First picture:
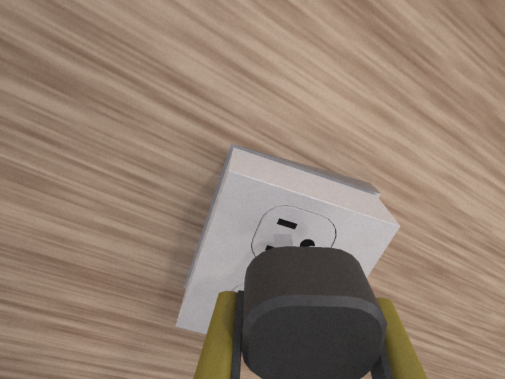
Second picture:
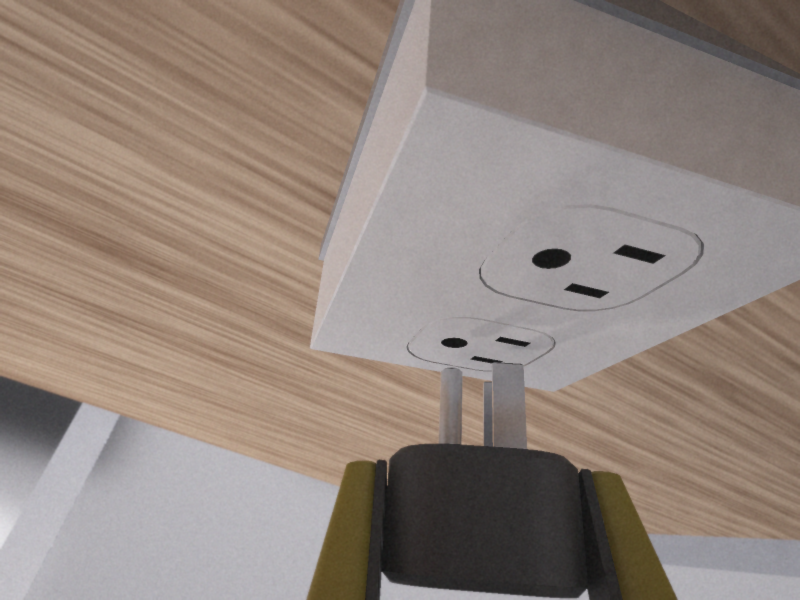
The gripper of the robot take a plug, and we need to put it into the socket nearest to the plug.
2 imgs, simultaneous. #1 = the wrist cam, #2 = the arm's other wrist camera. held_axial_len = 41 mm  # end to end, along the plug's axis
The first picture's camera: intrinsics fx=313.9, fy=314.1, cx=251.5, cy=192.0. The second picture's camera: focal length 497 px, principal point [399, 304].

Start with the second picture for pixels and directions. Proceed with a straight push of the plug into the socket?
Not yet. Turn the plug 18° clockwise, as seen from its tail end. Then guide it straight in.
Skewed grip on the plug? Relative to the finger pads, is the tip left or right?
Right
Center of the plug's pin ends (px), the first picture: [294, 250]
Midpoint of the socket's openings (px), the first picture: [293, 241]
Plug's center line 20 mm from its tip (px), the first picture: [302, 288]
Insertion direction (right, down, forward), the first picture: [0.01, -0.43, 0.90]
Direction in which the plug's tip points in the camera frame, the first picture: [0.01, -0.43, 0.90]
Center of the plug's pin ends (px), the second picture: [478, 372]
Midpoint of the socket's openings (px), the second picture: [478, 347]
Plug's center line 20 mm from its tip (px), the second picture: [478, 466]
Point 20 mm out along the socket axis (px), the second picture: [478, 437]
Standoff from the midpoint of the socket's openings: 5.8 mm
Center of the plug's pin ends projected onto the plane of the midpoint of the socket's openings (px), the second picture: [478, 347]
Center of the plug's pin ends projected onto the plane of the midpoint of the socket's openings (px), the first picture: [293, 241]
